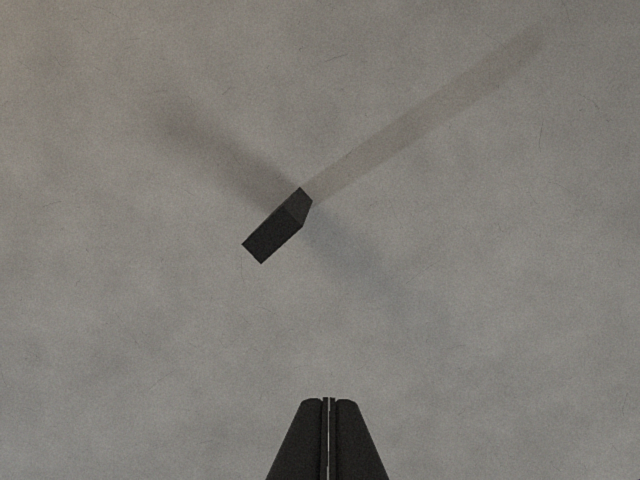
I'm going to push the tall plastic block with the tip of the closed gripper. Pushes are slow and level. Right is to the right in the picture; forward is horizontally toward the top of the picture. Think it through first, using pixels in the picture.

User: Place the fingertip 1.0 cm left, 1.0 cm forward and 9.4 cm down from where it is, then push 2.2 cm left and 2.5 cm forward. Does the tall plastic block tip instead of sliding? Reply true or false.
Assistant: Center of mass: (284, 218)
Path: (312, 269) to (269, 224)
The push is 7.2 cm up, and the edge of the base is 0.7 cm past the center of mass.
Tipping takes table friction over about 0.1, and most tables have more.
Answer: true
